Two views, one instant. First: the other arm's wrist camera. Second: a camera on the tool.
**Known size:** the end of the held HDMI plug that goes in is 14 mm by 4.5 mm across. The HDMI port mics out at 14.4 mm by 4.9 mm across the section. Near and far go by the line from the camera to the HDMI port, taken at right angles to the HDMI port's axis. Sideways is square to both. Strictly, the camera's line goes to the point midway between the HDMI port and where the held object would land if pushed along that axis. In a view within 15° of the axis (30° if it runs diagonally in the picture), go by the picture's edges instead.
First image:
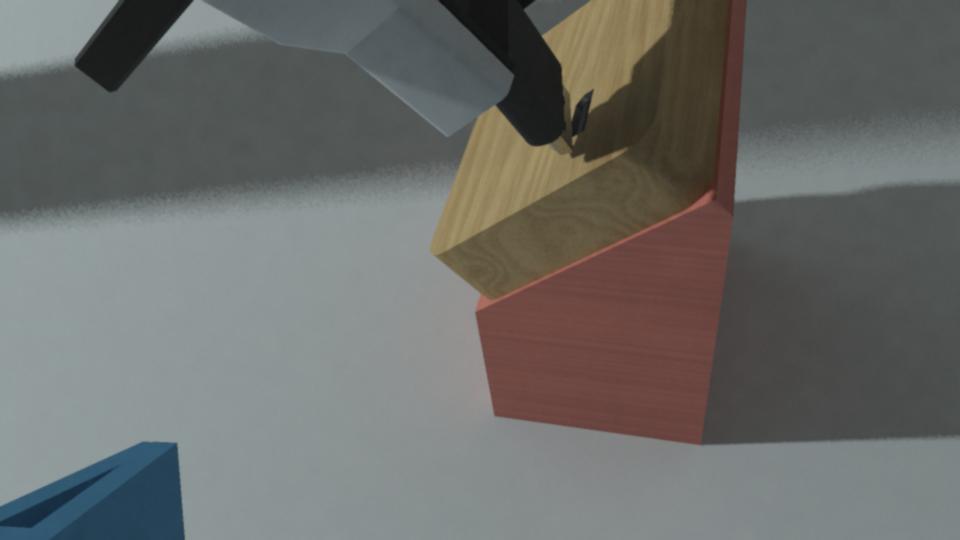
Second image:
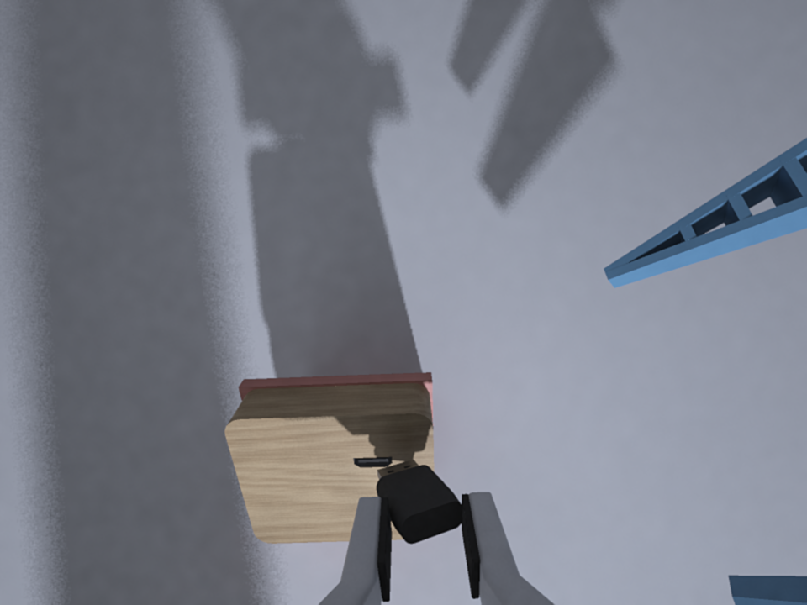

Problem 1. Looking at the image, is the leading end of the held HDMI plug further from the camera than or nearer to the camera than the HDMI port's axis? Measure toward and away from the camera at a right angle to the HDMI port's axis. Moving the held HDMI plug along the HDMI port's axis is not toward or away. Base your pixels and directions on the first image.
Nearer

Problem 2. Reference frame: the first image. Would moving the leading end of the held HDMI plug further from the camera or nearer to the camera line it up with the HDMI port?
Further
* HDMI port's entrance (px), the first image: (580, 114)
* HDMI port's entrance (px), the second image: (373, 462)
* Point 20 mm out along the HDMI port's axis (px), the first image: (516, 50)

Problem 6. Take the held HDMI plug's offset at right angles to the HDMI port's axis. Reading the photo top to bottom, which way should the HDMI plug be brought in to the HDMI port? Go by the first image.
Toward the top

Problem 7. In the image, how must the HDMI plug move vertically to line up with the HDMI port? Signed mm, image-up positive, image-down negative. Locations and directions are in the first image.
+4 mm
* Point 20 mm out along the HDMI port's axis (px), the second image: (368, 510)
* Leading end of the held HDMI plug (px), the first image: (561, 126)

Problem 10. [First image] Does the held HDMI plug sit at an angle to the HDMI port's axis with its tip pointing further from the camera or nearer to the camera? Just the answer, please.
Further

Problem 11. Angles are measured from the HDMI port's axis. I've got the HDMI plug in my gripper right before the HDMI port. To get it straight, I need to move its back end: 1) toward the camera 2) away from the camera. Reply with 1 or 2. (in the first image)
2
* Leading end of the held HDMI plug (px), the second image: (396, 470)
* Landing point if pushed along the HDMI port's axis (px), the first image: (575, 139)
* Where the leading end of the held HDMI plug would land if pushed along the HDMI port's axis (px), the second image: (396, 460)
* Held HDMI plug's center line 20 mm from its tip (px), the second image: (416, 497)
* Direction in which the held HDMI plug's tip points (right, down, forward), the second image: [-0.33, -0.01, 0.94]

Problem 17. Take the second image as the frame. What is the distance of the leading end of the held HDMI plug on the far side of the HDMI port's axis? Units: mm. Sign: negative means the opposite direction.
-1
